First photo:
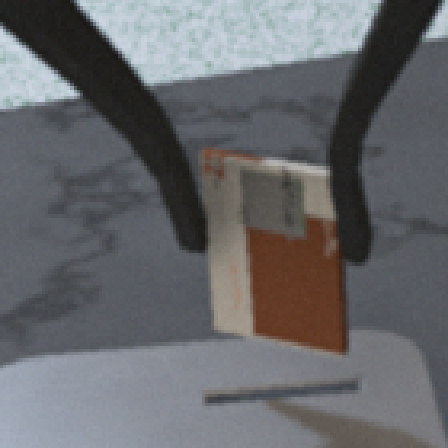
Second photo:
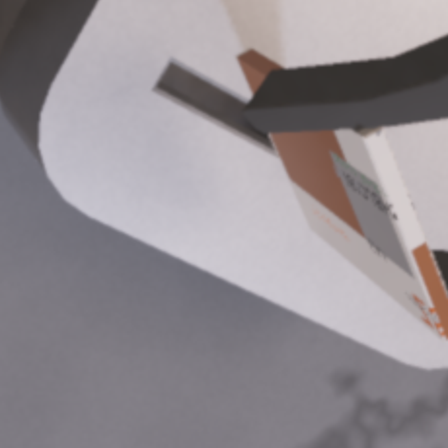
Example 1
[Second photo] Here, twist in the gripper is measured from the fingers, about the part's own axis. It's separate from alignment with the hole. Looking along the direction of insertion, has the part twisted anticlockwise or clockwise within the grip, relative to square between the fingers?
clockwise

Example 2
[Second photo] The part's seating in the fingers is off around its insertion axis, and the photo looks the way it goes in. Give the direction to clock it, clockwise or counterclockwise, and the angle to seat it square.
counterclockwise, 14°

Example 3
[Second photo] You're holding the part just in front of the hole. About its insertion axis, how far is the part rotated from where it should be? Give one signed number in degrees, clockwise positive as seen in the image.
+34°
